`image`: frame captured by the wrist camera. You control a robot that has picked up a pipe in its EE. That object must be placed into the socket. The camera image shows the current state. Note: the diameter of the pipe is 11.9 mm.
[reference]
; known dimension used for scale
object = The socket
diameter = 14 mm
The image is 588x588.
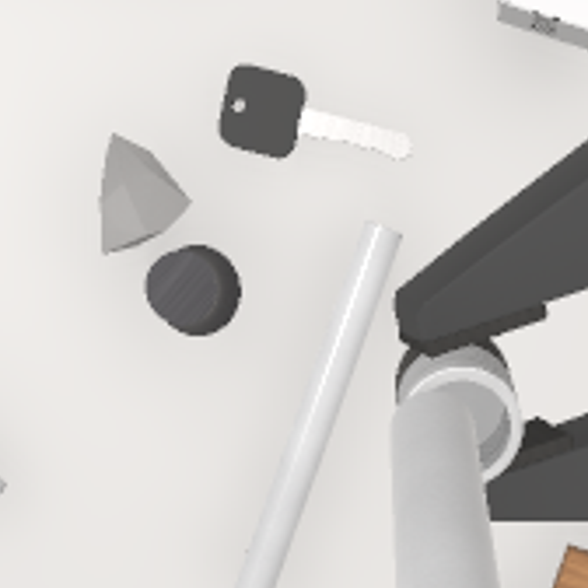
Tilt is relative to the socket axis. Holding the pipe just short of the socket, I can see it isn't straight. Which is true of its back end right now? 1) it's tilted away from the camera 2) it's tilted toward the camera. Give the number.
1
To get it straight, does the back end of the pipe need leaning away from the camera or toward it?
Toward the camera
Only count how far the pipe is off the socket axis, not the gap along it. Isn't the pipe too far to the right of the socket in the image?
No
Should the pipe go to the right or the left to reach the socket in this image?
The right
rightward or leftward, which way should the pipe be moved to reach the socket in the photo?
rightward
